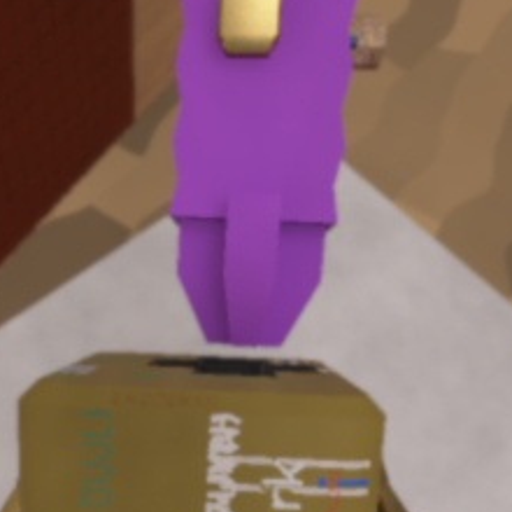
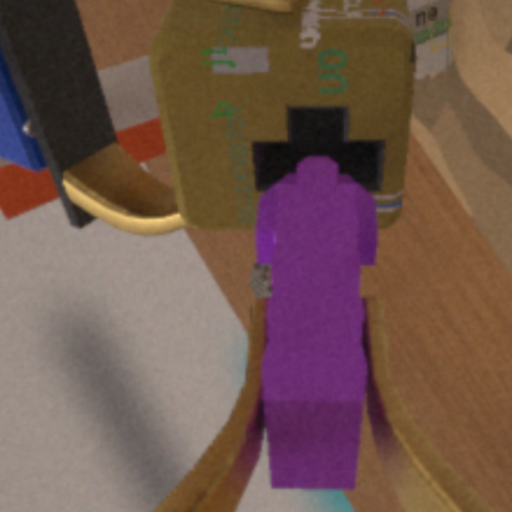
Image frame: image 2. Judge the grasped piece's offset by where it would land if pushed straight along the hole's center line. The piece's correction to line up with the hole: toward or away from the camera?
Toward
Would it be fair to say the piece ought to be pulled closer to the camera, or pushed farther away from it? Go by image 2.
pulled
